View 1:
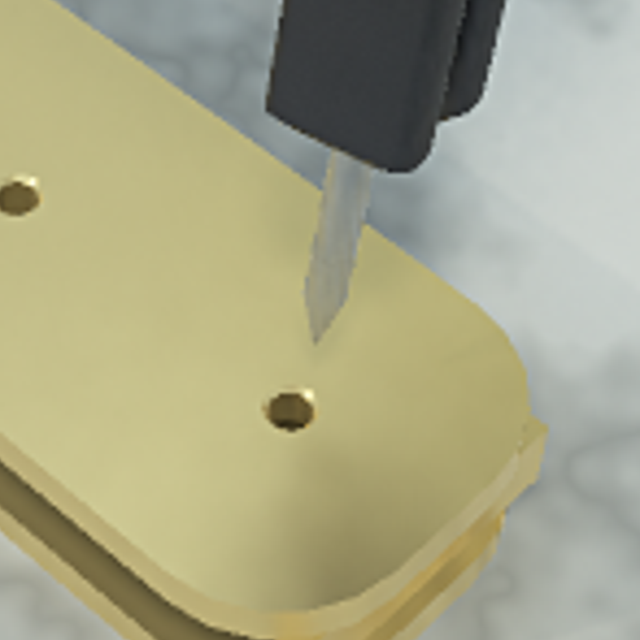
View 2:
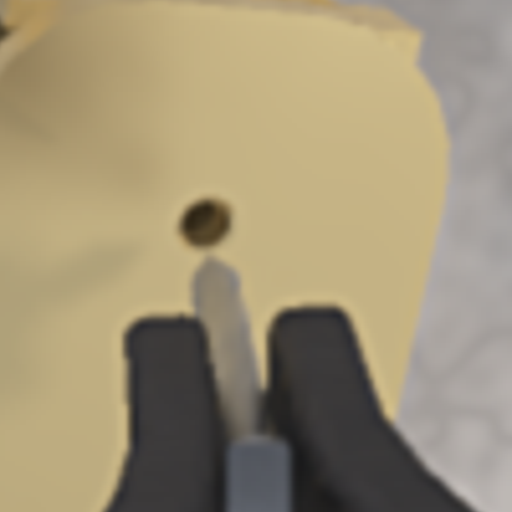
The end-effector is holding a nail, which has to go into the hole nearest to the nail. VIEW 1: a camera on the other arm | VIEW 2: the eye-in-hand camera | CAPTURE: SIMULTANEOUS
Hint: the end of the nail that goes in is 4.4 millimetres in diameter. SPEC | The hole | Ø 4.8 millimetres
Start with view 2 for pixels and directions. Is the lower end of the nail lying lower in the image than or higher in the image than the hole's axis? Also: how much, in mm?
higher, 0.7 mm

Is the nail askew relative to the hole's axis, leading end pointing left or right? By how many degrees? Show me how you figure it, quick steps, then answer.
Leading end at [209, 256]
30 mm back along its center line: [238, 403]
If it were straight, that would be at [312, 394]
The difference has a component of 72.2 px left
At about 12.6 px/mm, that's 72.2 / 12.6 = 5.7 mm
Its rear end leans asin(5.7 / 30) = 11° that way, so its leading end points right
=> right, 11°
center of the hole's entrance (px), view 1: [291, 407]
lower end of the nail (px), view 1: [315, 341]
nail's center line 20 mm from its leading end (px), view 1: [346, 192]
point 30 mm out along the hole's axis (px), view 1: [306, 224]
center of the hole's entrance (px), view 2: [207, 226]
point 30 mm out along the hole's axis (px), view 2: [304, 351]
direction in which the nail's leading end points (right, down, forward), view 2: [0.00, -0.44, 0.90]
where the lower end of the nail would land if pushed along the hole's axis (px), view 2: [182, 221]
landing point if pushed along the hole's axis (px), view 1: [310, 396]

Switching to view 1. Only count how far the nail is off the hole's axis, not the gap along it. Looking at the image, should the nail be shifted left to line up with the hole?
Yes

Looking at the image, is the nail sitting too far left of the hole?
No

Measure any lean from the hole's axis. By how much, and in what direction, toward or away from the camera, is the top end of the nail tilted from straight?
10° away from the camera
